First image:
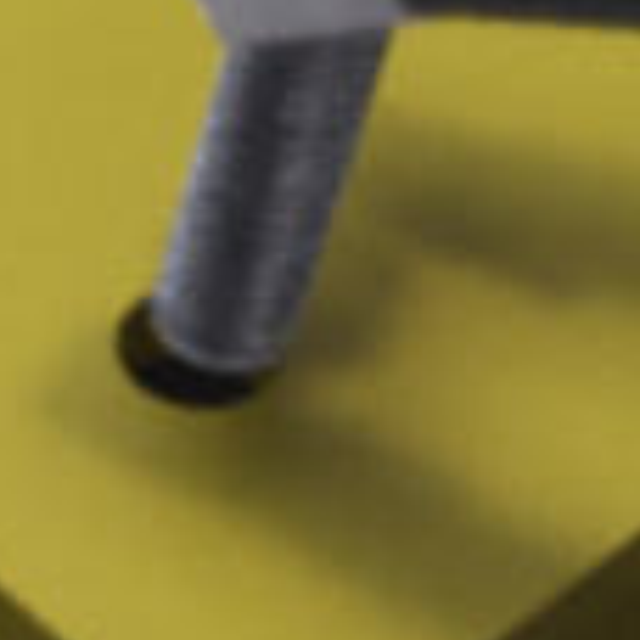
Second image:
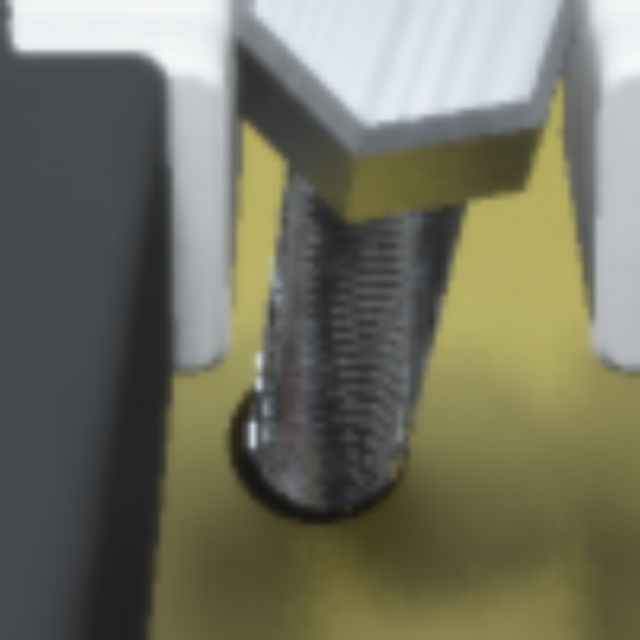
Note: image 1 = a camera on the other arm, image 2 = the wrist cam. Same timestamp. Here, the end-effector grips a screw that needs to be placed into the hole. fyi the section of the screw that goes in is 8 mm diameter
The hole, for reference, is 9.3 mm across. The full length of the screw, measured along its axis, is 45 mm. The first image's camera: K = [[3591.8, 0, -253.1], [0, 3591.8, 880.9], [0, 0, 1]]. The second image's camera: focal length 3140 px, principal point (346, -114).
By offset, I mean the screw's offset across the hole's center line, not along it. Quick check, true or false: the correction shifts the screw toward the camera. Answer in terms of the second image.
False
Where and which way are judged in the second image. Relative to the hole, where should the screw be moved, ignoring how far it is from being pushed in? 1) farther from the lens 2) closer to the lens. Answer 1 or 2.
1
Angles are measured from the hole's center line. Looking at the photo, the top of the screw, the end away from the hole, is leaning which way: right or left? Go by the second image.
right
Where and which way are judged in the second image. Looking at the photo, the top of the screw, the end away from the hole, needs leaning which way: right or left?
left
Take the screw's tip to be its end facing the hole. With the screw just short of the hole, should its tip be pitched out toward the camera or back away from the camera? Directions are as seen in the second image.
Out toward the camera
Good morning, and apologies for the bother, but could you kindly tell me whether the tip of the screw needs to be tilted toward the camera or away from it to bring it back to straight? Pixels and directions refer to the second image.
Toward
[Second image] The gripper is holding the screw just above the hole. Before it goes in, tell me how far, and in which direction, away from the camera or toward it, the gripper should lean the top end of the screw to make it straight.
5 degrees, away from the camera
